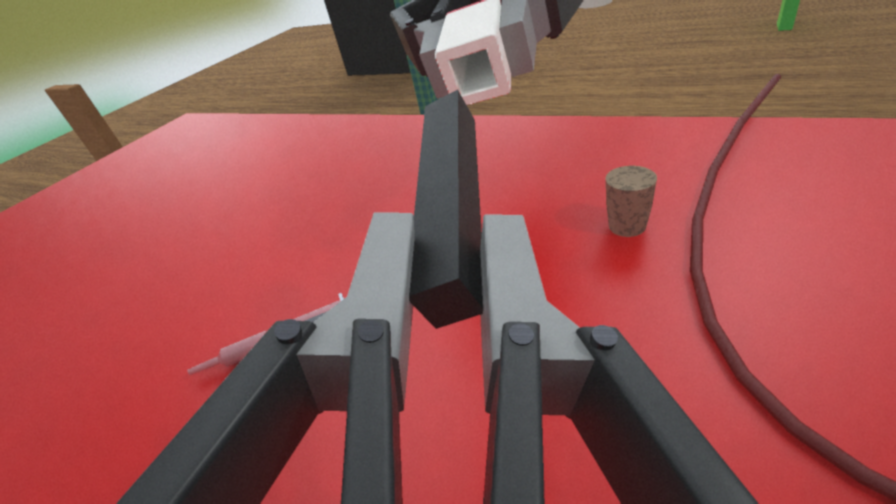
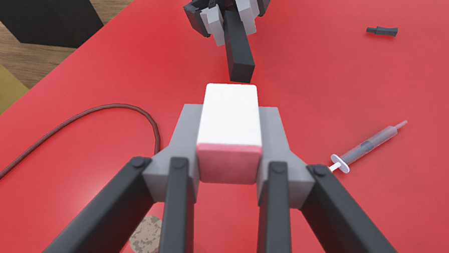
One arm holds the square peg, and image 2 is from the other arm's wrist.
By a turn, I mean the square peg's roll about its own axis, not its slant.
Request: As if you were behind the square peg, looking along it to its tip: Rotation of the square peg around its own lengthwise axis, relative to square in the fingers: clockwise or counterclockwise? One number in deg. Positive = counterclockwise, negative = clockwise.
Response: 30.0
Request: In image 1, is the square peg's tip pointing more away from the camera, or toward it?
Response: Away
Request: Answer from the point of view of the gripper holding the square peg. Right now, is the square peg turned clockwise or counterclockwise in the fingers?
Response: Counterclockwise
